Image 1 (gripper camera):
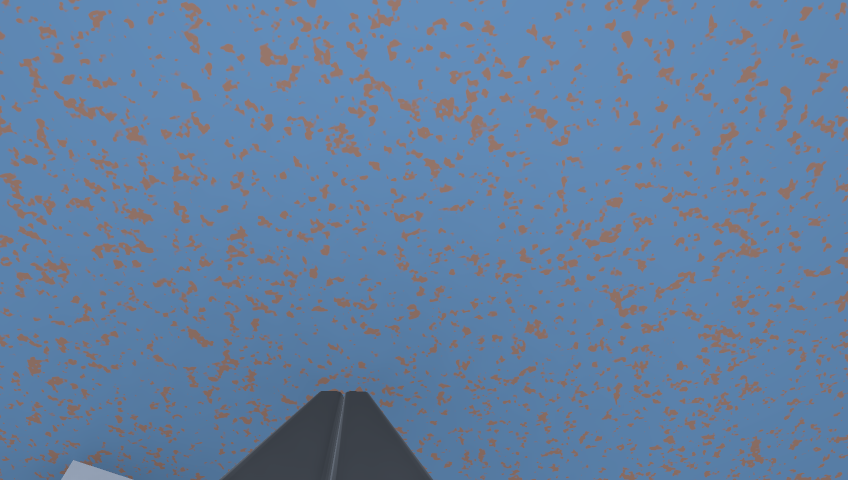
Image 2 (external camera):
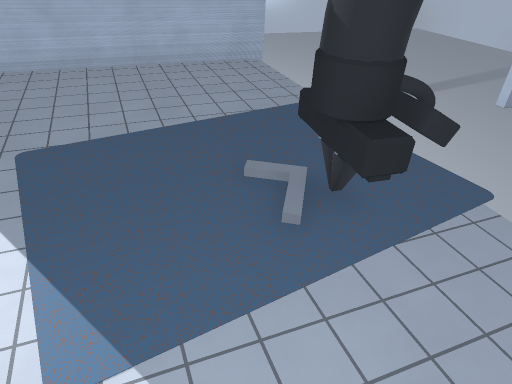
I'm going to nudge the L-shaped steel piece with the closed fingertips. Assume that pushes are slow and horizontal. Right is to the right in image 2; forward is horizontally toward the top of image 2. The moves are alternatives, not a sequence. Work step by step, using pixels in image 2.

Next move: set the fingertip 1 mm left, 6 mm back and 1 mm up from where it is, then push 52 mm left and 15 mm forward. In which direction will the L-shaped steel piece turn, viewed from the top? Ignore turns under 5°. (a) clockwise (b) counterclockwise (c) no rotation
Center of mass: (285, 183)
Path: (335, 192) to (283, 182)
The line of the push goes through the center of mass.
That leaves almost no lever to turn it.
Answer: c

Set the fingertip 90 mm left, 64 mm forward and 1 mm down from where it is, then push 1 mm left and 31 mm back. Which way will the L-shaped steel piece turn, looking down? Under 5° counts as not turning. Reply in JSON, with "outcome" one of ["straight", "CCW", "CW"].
Center of mass: (285, 183)
Path: (248, 158) to (247, 171)
Looking along the push, its line passes 40 mm right of the center of mass.
Pushing on the right turns it counterclockwise.
Answer: {"outcome": "CCW"}
